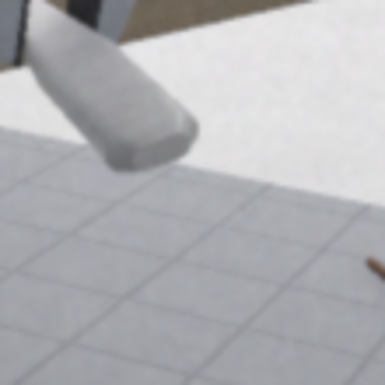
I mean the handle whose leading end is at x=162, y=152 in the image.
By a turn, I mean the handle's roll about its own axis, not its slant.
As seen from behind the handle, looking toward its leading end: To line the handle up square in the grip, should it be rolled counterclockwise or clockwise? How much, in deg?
23 degrees counterclockwise
